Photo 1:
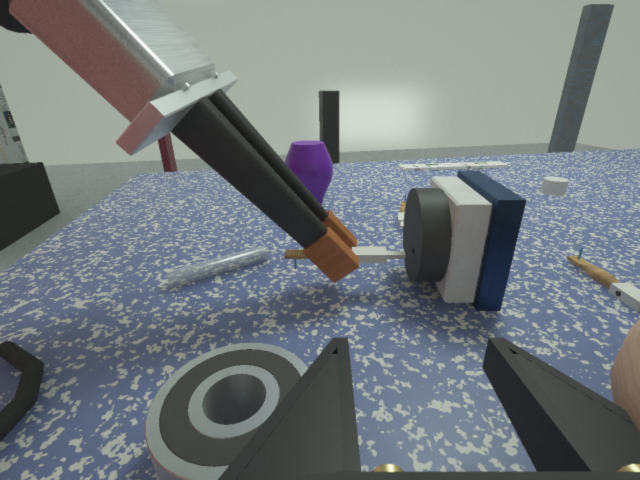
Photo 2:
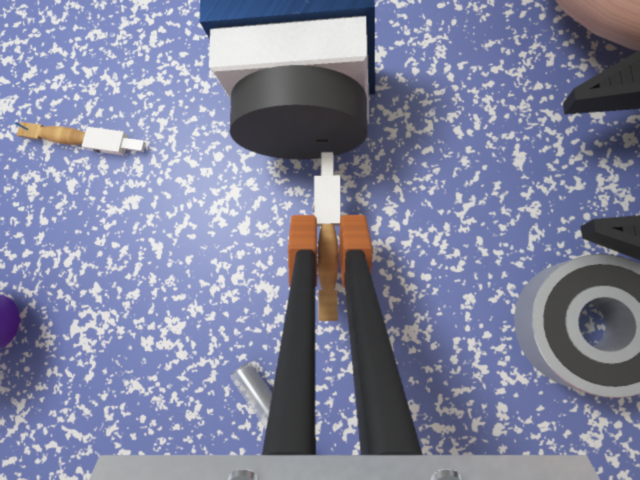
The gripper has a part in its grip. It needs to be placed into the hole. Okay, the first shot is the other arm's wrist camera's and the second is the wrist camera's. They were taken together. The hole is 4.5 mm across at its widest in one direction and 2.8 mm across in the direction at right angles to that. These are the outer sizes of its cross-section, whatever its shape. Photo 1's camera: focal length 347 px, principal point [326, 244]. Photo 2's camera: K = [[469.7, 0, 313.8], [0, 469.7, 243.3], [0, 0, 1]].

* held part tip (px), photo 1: [404, 254]
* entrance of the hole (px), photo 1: [413, 251]
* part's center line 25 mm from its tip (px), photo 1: [355, 254]
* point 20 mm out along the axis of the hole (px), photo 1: [374, 251]
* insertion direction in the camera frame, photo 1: [1.00, 0.00, -0.04]
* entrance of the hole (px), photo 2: [322, 141]
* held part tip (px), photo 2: [327, 153]
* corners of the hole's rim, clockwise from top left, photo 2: [316, 140], [328, 139], [329, 142], [317, 142]
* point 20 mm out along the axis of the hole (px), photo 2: [322, 193]
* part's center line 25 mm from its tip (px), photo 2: [327, 219]
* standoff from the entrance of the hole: 5 mm
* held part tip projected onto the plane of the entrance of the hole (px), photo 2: [327, 141]
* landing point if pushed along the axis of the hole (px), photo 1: [413, 254]
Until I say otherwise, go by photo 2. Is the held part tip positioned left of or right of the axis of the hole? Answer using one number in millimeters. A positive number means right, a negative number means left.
2
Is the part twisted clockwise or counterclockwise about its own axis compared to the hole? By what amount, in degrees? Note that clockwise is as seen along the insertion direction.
Hard to tell from this view: somewhere between 17° clockwise and 17° counterclockwise. A closer look or another angle would help.
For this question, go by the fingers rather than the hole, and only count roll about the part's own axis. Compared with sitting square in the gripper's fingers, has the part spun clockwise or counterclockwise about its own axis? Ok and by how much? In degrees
Unclear from this view: probably between 21° clockwise and 12° counterclockwise. A closer look or another angle would help.
